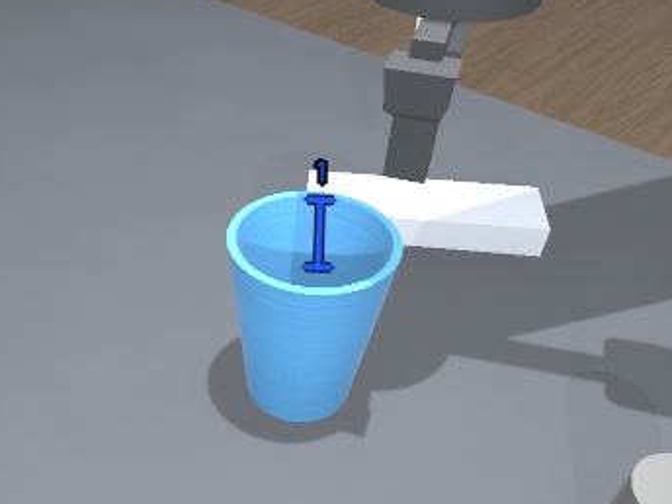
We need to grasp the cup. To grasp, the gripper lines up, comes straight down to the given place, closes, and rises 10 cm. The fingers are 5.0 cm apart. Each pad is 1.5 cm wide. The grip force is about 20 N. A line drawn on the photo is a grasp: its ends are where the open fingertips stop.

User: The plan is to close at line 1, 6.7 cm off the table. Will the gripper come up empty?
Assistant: No.
